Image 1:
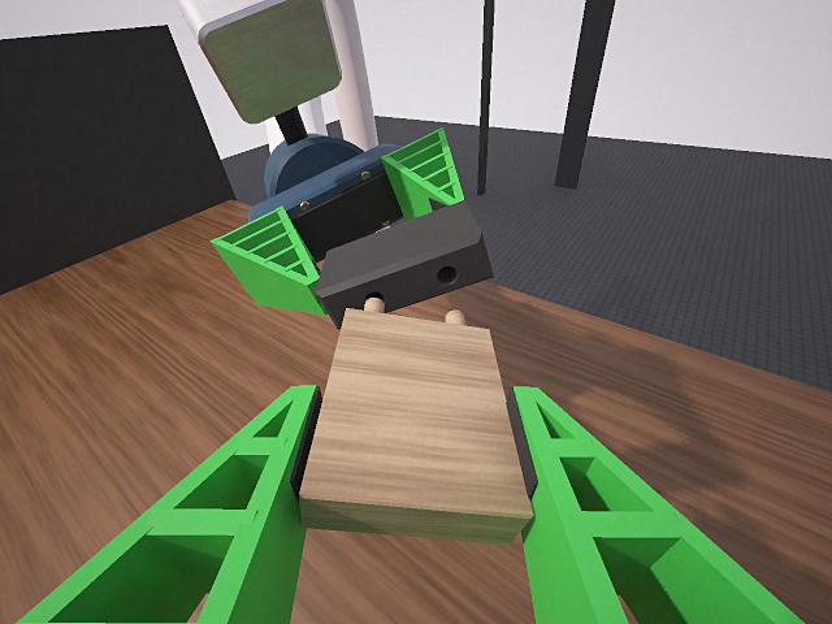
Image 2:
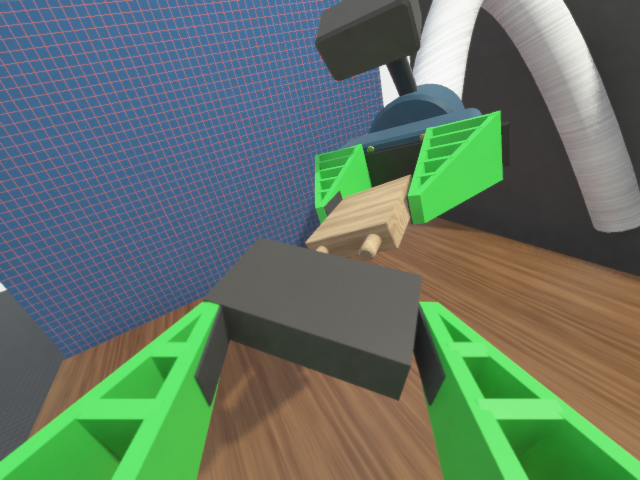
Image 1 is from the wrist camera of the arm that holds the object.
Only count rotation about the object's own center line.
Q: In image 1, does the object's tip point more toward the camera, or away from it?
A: Away

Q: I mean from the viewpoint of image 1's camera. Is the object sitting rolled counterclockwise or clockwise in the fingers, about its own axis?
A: Clockwise

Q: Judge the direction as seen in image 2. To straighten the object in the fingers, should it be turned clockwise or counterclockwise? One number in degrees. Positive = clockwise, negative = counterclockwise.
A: 10.3

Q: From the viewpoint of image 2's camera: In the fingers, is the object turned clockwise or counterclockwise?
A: Counterclockwise
